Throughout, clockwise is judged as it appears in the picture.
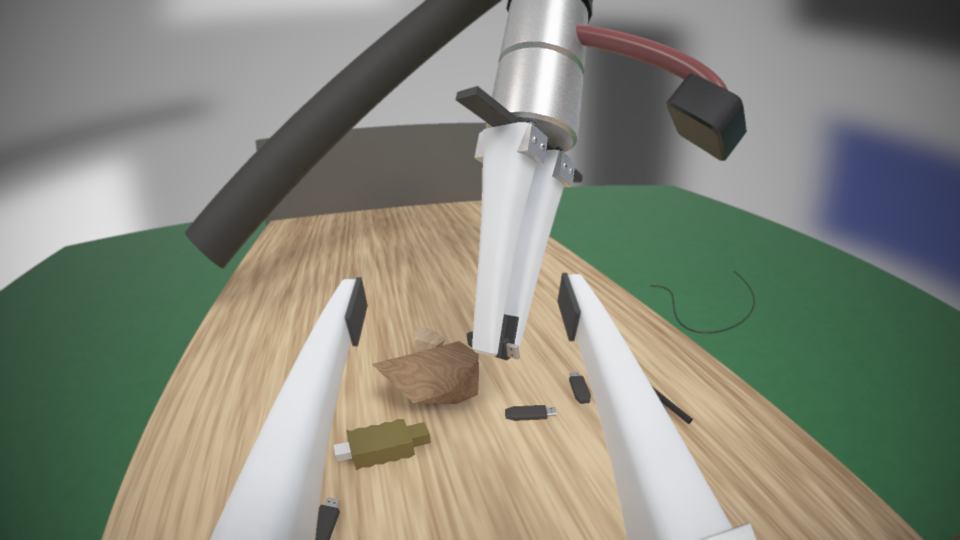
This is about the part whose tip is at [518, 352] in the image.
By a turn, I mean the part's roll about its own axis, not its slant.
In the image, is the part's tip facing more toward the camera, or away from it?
toward
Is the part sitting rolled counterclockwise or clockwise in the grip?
counterclockwise
